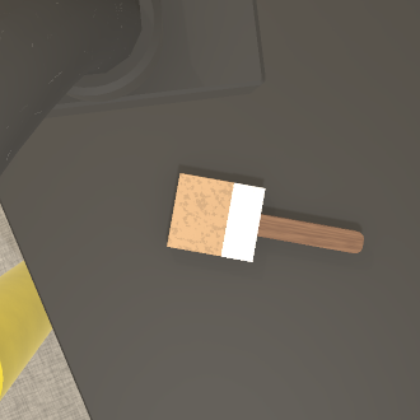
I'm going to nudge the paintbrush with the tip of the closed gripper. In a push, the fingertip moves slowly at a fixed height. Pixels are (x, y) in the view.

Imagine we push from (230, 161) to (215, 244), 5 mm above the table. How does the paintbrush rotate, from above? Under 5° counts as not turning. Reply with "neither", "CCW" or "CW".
CCW
